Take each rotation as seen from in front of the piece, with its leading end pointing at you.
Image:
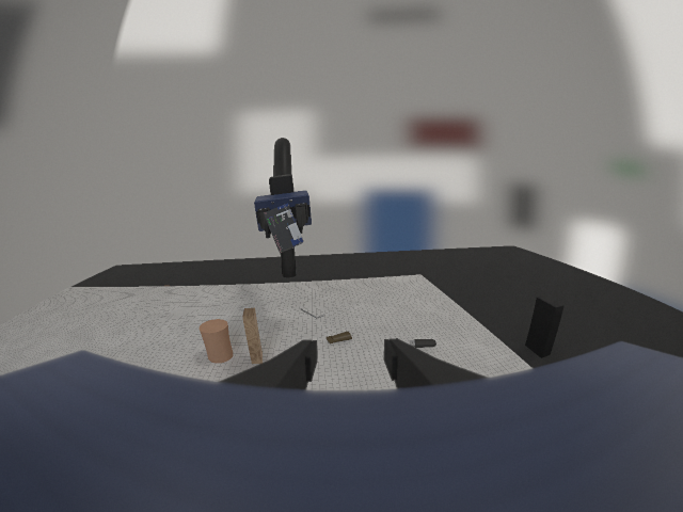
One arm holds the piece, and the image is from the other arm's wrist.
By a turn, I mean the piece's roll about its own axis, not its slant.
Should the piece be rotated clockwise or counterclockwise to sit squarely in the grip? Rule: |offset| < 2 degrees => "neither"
Clockwise
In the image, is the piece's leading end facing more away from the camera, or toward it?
Toward
